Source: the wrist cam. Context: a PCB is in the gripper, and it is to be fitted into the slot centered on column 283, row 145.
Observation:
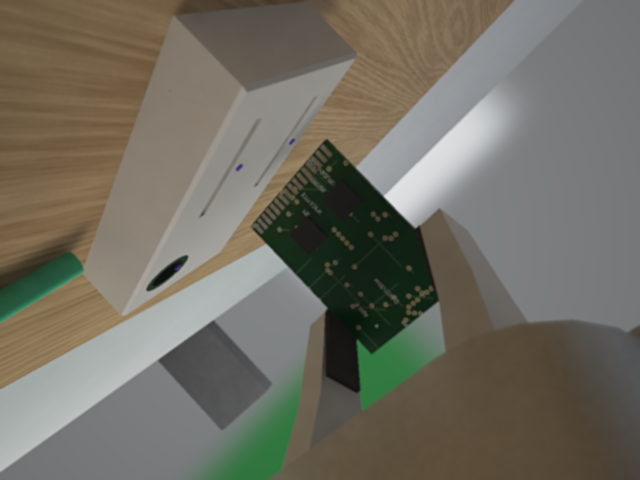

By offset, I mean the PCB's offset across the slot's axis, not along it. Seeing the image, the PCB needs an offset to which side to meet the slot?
The right
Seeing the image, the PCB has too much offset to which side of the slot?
The left
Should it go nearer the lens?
Yes
